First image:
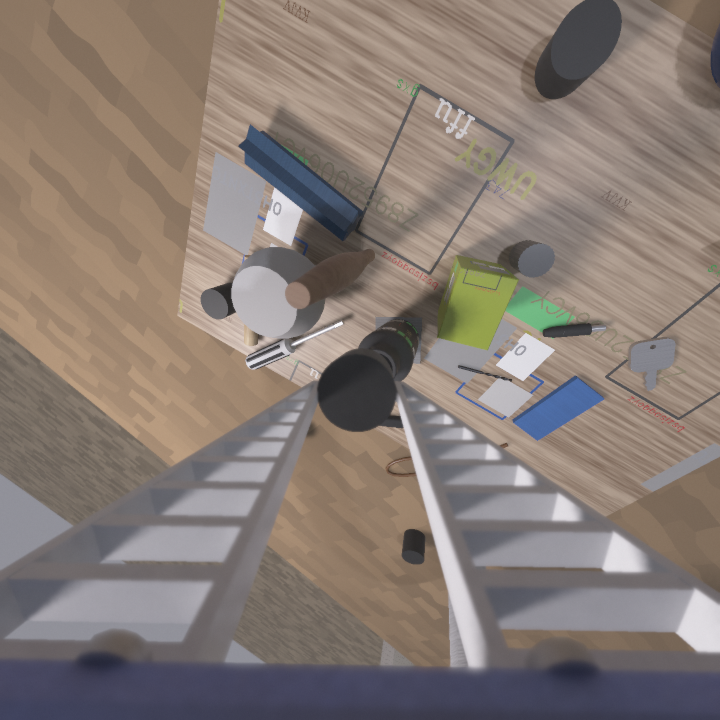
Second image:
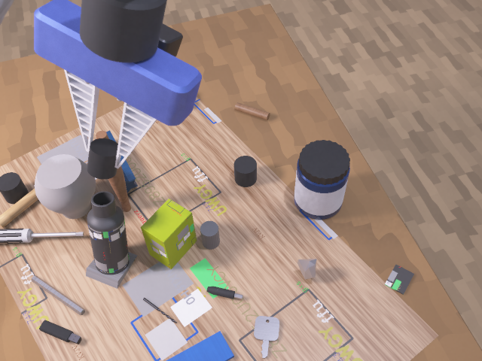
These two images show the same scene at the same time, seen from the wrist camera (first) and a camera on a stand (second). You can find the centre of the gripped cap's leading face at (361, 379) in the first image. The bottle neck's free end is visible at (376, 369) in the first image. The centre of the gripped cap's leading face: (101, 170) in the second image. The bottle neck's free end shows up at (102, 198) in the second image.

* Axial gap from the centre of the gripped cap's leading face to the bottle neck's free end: 38 mm
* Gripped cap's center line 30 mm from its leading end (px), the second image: (105, 148)
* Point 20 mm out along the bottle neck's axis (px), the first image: (369, 378)
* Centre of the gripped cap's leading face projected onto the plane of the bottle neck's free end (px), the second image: (105, 195)
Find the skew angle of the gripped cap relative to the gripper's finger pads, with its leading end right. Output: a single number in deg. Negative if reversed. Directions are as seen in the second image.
4
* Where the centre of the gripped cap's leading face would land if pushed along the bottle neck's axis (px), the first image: (376, 361)
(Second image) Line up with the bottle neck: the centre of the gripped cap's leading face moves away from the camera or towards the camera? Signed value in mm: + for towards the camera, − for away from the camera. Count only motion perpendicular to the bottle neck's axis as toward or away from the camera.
4
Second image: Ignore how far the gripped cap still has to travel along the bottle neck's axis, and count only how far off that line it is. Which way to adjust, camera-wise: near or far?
Near.
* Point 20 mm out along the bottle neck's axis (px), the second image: (100, 185)
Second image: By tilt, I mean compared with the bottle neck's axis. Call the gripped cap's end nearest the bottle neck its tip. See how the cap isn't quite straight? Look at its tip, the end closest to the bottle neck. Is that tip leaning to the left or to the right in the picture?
Left
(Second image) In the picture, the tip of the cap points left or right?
left
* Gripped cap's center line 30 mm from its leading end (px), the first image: (356, 393)
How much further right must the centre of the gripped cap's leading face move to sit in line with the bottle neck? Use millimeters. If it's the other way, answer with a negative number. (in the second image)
-3
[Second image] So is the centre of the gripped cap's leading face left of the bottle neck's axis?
No
